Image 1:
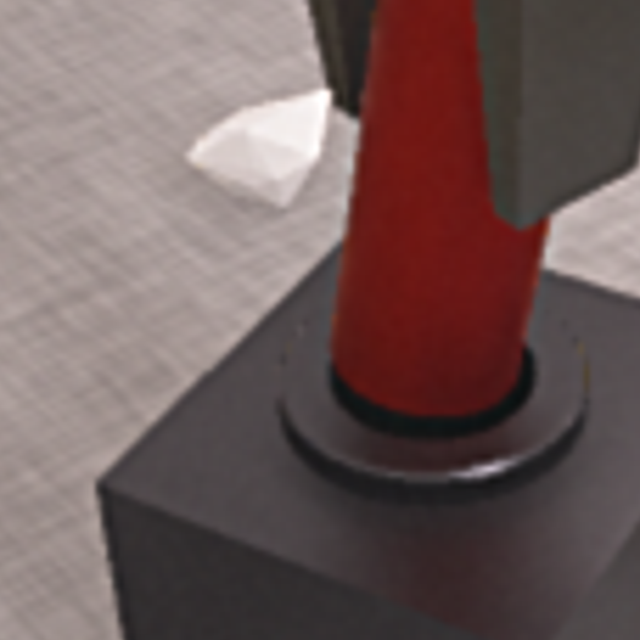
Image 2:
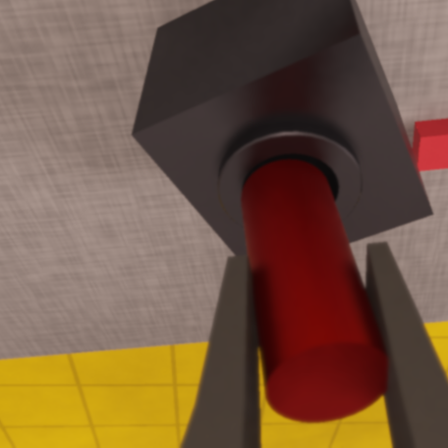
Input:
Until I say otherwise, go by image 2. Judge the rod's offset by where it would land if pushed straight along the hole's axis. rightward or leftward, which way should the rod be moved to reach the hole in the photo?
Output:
rightward
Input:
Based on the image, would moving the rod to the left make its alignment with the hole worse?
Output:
Yes
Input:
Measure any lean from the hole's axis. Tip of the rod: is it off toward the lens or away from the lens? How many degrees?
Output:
Away from the lens, 7°
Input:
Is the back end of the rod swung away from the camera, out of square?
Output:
No
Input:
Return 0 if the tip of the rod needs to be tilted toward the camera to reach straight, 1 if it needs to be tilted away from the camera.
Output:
0
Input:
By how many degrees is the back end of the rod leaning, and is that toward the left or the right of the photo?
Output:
6°, toward the right.
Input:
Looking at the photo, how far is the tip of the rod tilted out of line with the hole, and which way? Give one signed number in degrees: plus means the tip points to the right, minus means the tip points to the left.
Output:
-6°
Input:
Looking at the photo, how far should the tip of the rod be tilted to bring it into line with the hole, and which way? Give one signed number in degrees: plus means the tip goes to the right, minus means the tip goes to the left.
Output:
6°
